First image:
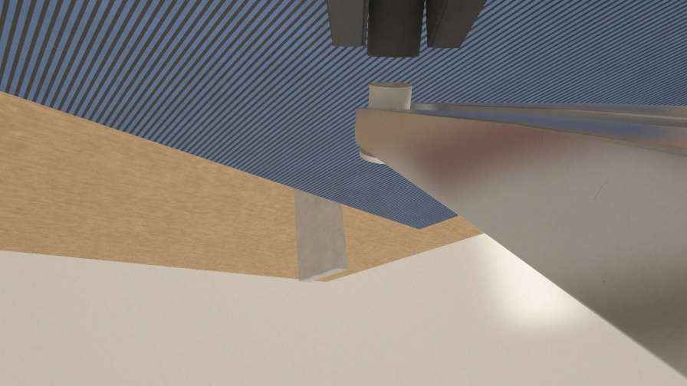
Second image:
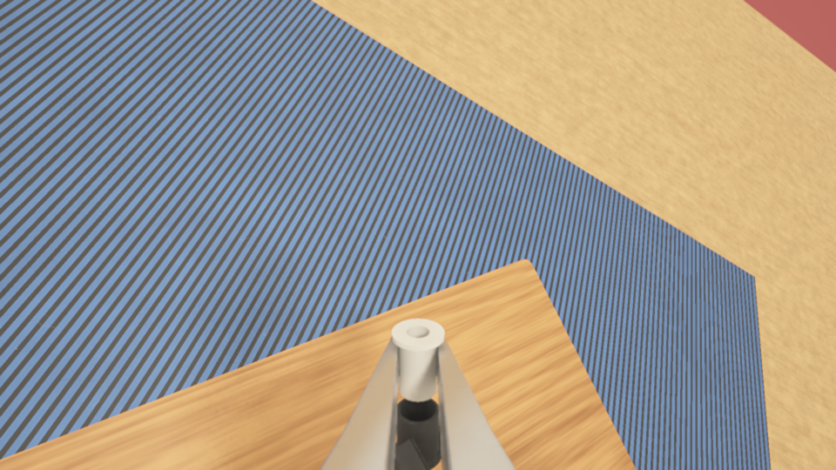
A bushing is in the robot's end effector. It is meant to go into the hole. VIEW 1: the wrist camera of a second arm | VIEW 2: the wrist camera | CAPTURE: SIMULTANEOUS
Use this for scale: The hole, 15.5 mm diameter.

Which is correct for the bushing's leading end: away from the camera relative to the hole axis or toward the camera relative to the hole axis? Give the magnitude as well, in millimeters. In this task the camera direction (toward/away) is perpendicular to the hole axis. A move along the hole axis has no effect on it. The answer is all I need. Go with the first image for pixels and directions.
0 mm
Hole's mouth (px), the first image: [392, 56]
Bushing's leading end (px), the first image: [390, 84]
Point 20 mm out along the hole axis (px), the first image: [388, 113]
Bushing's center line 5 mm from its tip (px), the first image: [389, 98]
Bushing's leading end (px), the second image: [417, 389]
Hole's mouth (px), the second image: [417, 408]
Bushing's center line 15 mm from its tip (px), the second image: [418, 357]
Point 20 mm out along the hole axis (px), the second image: [417, 367]
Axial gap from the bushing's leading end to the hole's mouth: 10 mm
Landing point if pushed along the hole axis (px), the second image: [417, 408]
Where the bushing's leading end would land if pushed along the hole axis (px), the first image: [392, 56]
